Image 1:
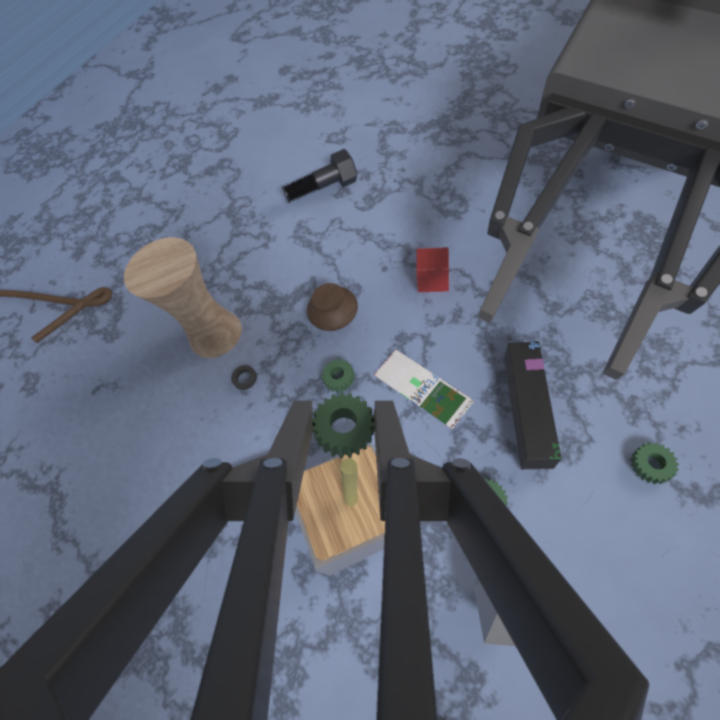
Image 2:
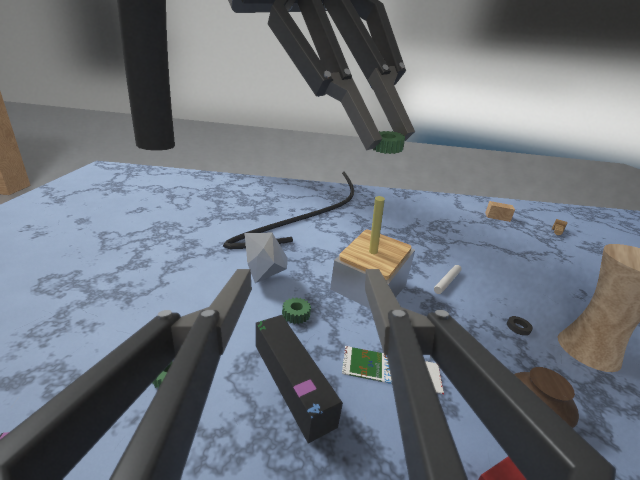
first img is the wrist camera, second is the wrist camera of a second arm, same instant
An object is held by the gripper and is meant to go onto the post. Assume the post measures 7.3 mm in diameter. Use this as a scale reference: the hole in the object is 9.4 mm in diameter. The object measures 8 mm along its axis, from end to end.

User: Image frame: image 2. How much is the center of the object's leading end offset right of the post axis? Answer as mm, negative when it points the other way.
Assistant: 0.7
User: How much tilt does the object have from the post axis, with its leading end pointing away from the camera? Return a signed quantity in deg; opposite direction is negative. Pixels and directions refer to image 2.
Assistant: 0
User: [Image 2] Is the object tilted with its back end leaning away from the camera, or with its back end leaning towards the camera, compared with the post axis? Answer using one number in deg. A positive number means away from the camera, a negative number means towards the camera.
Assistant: 0
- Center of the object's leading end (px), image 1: [344, 429]
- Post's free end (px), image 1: [348, 466]
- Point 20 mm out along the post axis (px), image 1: [347, 449]
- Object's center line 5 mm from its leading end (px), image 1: [343, 424]
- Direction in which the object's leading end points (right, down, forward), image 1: [0.01, 0.53, 0.85]
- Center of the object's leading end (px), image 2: [387, 148]
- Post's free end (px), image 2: [379, 198]
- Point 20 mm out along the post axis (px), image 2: [382, 173]
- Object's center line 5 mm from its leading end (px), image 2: [388, 140]
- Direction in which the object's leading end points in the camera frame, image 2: [-0.01, 0.81, 0.59]
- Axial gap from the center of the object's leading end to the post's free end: 38.6 mm
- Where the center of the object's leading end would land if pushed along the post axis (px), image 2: [380, 198]
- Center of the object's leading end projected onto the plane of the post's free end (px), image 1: [346, 466]
